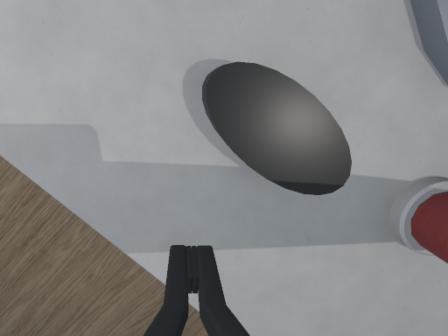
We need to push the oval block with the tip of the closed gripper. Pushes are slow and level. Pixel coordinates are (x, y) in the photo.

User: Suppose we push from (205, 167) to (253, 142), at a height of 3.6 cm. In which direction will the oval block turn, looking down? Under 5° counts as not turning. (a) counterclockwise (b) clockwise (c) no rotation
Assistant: c
